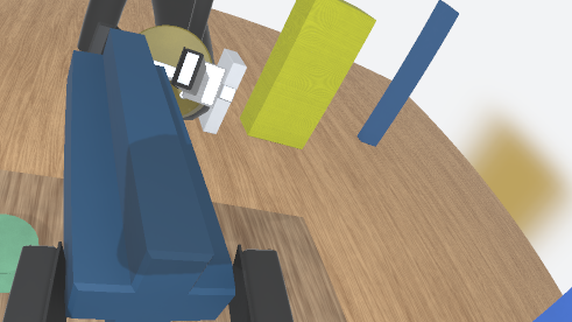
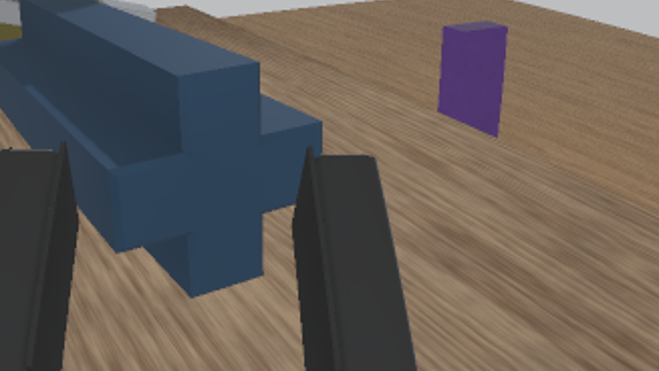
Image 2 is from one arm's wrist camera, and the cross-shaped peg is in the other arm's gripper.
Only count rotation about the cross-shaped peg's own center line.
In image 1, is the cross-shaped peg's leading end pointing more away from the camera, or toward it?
Away
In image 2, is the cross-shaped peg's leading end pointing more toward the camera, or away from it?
Toward
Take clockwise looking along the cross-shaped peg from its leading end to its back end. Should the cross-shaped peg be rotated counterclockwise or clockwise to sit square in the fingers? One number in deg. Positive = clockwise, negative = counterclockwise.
15.9
